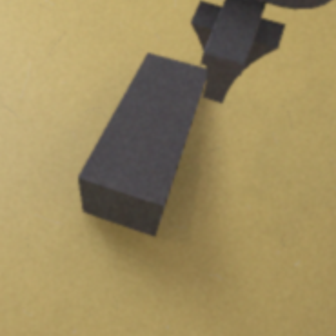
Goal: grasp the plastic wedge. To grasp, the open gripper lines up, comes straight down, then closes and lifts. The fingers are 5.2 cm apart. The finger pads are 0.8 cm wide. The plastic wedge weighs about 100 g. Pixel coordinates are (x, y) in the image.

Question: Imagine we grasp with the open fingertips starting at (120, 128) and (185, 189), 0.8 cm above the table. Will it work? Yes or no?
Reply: No
